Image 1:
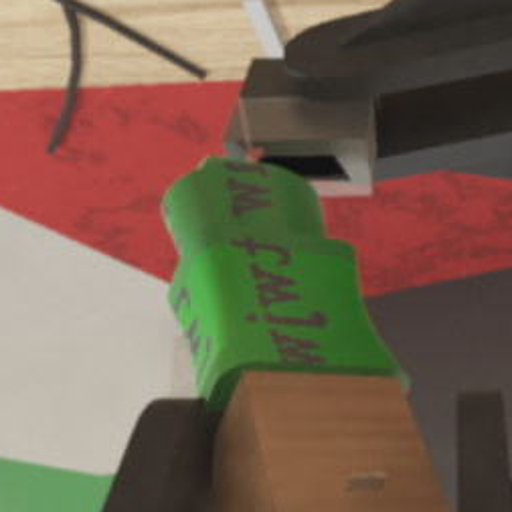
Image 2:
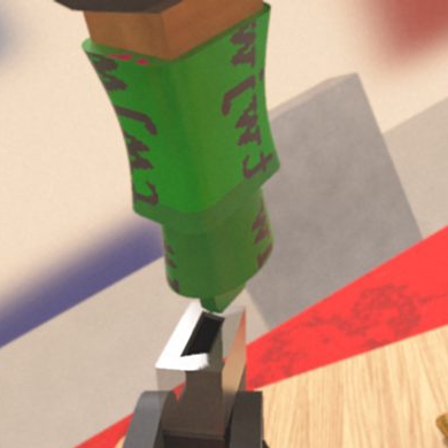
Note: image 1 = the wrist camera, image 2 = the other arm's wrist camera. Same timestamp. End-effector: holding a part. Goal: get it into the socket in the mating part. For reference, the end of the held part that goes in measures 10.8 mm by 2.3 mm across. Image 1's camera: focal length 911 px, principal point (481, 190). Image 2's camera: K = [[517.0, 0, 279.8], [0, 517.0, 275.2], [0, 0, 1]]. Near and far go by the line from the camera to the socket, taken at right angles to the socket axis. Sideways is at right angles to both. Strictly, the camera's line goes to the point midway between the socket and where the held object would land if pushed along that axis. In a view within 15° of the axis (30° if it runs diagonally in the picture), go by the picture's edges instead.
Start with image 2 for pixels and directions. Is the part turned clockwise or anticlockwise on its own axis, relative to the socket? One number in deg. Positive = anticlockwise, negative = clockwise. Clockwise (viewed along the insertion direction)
-26
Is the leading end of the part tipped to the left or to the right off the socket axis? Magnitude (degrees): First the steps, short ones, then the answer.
Leading end at (229, 298)
30 mm back along its center line: (200, 136)
If it were straight, that would be at (224, 111)
The difference has a component of 25.2 px to the left
At about 7.58 px/mm, that's 25.2 / 7.58 = 3.3 mm
Its rear end leans asin(3.3 / 30) = 6° that way, so its leading end points to the right
=> Right, 6°
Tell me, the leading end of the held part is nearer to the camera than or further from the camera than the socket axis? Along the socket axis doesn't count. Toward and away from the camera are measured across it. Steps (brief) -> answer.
Image 2: leading end at (229, 298), socket at (205, 333)
Image 1: leading end at (231, 164), socket at (298, 168)
Let g be the gap along the axis, d the offset away from image 2's camera, and s the offset to the right in image 2
s ≈ 4.0 mm
In image 2 it looks 5.4 mm out along the axis: 0.85 g + 0.53 d - 0.02 s = 5.4
In image 1 it looks -8.5 mm across the axis (right is positive): -0.86 d - 0.51 s = -8.5
Solving: g = 1.8 mm, d = 7.5 mm
=> Further
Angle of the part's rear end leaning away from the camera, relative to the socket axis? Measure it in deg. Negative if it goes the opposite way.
-19
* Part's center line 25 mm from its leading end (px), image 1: (268, 289)
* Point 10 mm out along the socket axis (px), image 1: (288, 214)
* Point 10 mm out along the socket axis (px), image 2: (202, 274)
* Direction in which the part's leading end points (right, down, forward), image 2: [0.05, 0.71, 0.70]
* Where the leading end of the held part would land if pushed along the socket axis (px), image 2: (229, 308)
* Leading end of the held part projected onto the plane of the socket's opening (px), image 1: (234, 156)
